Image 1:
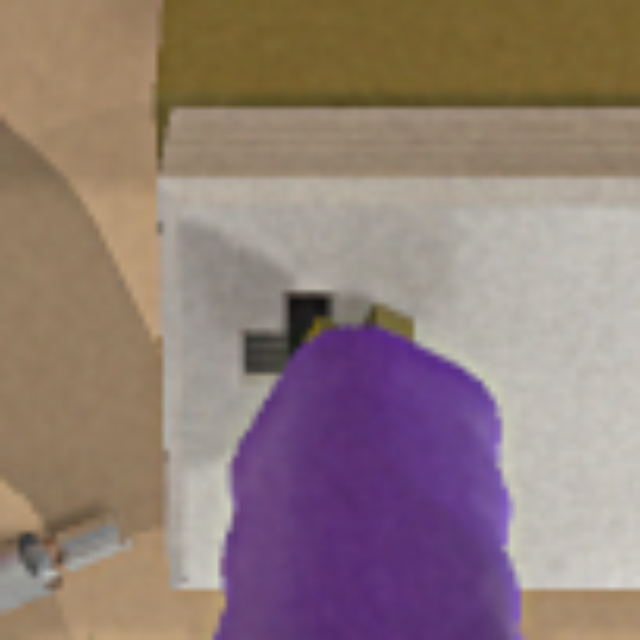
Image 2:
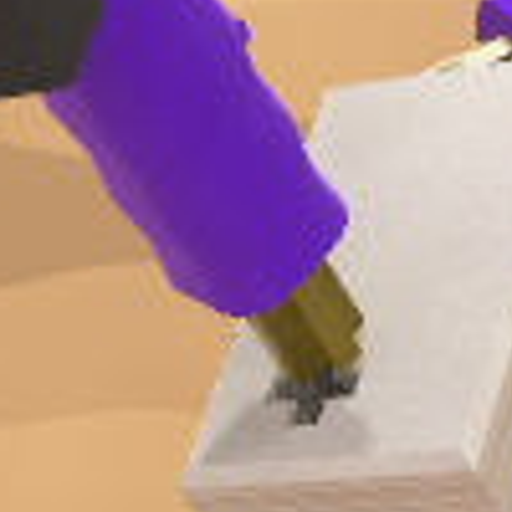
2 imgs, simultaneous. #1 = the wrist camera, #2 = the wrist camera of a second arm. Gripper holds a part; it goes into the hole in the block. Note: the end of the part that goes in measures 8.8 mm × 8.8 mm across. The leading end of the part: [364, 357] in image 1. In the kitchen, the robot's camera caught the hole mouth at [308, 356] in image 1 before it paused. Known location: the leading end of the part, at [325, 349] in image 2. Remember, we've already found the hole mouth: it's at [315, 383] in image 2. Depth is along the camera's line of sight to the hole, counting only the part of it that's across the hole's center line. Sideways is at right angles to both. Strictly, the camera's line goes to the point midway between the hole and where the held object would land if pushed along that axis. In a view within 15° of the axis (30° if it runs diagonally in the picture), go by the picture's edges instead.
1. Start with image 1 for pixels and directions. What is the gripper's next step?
Roll the part 29.4° counterclockwise, as seen from its back end. Move the part 0.004 m left. Then push it straight in.
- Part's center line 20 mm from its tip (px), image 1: [364, 495]
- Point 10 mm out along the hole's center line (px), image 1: [305, 420]
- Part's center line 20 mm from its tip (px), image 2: [228, 200]
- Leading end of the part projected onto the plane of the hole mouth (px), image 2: [326, 351]
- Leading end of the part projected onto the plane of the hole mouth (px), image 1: [364, 356]
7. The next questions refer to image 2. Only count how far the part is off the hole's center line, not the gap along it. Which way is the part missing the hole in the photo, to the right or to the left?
It's missing it to the right.
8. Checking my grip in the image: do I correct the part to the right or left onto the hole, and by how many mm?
Left, 3 mm
